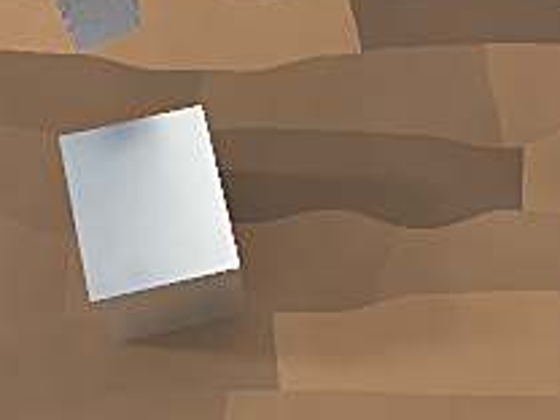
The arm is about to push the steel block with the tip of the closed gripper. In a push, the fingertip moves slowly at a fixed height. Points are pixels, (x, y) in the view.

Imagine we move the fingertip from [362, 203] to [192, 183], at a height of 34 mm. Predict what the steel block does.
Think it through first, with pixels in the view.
In the view, it goes mostly left.
The center of mass is at [157, 229]. Projected to the push's height, it's at [154, 221].
The push's line passes above the center of mass.
Pushing left, above the center of mass, turns it counterclockwise.
Answer: It slides, and turns counterclockwise by about 20° (seen from above).
